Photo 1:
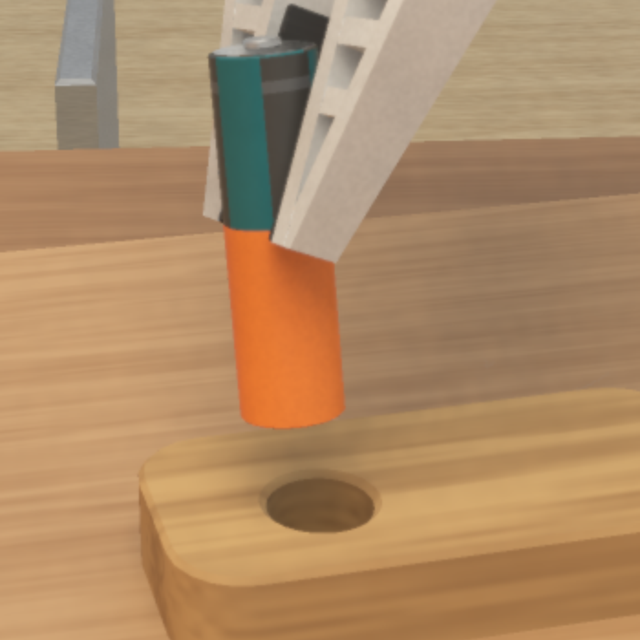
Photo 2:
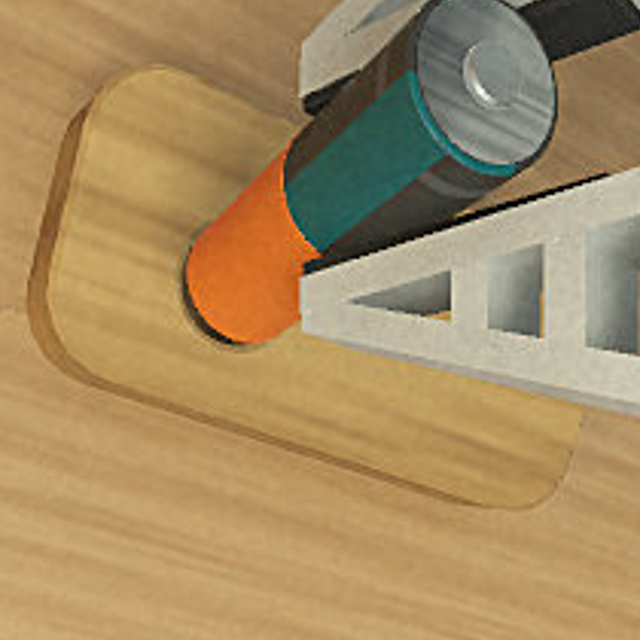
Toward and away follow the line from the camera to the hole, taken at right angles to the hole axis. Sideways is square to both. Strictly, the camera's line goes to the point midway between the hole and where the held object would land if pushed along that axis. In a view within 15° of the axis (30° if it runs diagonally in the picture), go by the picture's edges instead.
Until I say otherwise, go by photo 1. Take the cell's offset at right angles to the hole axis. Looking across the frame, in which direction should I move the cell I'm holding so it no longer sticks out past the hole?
To the right.

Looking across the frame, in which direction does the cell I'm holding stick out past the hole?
To the left.

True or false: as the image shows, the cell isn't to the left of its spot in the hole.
False

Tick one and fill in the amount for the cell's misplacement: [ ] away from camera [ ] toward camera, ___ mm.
Toward camera, 4.6 mm

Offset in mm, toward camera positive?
4.6 mm

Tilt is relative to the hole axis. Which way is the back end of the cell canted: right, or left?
It's canted left.

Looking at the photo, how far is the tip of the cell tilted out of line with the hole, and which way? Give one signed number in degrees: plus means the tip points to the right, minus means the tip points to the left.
5.1°

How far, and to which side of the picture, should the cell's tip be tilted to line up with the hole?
5.1° to the left

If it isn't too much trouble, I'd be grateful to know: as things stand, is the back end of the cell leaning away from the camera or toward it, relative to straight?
Away

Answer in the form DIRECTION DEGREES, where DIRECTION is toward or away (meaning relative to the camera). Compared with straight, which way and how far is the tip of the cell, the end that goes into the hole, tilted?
toward 10.5

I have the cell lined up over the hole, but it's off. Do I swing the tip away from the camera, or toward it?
Away from the camera.
